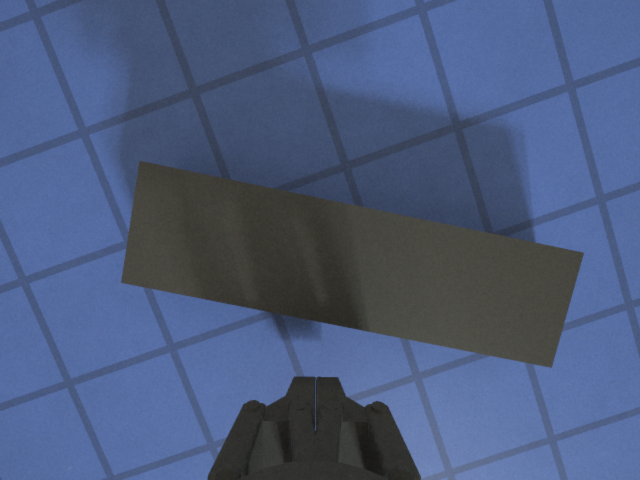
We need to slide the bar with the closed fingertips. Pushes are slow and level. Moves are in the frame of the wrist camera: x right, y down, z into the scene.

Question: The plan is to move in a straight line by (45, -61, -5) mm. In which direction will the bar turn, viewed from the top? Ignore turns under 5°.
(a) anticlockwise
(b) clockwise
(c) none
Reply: a
